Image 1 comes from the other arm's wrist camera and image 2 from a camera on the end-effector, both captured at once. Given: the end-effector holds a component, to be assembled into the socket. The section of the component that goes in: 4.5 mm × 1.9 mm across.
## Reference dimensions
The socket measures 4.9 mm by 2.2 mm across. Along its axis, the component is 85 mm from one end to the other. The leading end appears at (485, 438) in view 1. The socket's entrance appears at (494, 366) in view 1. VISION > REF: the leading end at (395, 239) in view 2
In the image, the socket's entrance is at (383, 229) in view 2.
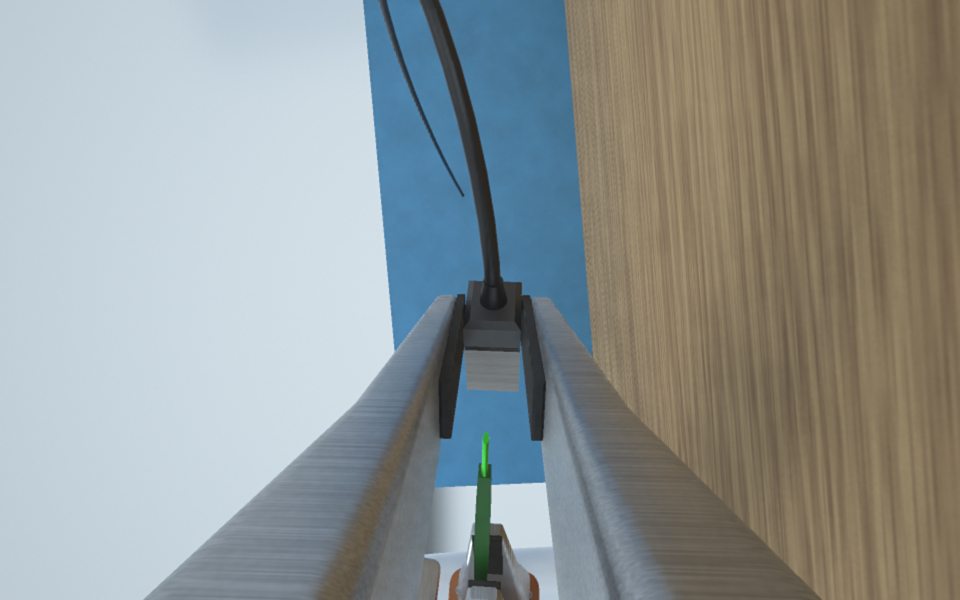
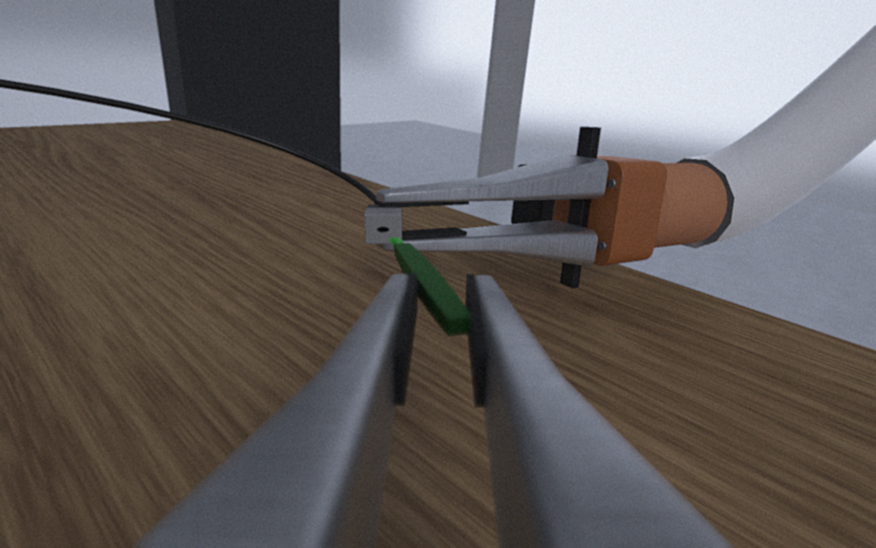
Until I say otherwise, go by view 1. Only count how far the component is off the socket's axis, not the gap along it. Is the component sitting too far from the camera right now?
No

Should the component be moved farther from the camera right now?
Yes

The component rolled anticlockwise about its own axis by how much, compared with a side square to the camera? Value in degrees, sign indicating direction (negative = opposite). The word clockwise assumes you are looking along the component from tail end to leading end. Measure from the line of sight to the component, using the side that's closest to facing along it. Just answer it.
2

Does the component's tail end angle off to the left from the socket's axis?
Yes

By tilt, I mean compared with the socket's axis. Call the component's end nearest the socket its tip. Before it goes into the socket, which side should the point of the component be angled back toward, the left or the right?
It should be angled back toward the left.
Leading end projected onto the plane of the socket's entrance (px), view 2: (396, 224)

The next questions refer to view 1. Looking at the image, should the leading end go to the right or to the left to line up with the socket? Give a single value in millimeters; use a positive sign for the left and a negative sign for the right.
-2.7

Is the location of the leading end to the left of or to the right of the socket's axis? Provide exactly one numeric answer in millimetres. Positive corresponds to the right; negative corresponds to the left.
-2.7

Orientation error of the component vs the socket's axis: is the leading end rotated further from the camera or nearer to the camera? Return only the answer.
Further

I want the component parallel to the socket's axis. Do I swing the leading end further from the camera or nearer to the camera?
Nearer
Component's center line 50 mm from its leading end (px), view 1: (482, 538)
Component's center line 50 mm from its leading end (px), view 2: (424, 278)
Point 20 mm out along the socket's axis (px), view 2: (381, 241)
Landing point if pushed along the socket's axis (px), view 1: (484, 383)
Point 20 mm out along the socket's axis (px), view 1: (494, 410)

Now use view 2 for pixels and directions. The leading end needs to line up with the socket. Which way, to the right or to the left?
Left

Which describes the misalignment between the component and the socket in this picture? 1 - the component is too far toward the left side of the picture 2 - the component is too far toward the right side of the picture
2
